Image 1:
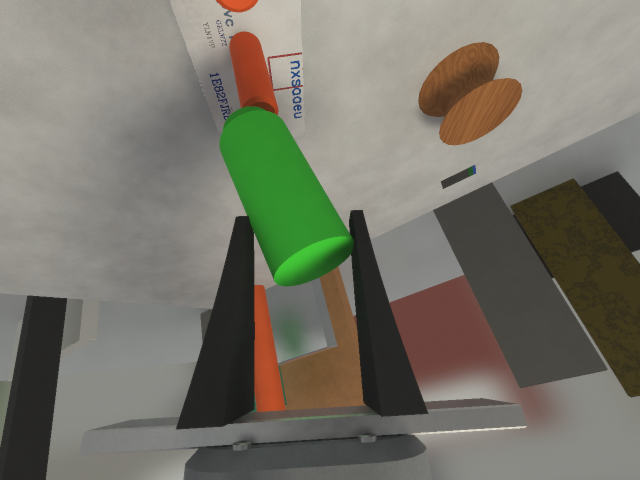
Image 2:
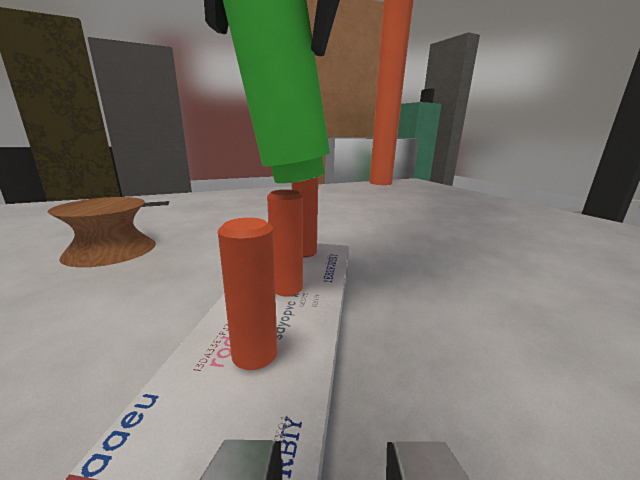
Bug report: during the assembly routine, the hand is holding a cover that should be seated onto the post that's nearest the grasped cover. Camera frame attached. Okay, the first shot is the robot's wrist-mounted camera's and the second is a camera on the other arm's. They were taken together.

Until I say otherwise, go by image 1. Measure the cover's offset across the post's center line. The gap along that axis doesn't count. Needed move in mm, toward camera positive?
1 mm
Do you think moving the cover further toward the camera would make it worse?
No
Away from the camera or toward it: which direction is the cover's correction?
Toward the camera.
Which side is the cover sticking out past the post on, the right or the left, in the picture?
left
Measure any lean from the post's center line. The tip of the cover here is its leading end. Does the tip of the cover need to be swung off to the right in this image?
Yes.
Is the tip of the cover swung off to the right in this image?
No.
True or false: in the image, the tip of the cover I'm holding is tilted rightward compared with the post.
False
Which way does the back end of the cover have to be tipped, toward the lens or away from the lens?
Away from the lens
